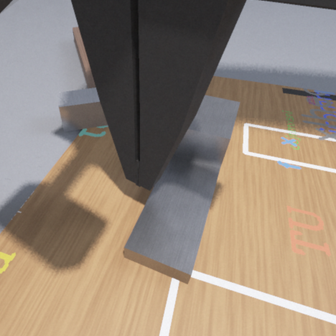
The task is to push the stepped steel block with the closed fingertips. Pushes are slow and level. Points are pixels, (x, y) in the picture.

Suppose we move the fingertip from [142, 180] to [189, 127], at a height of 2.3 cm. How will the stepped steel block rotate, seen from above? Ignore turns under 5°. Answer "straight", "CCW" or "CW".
CW
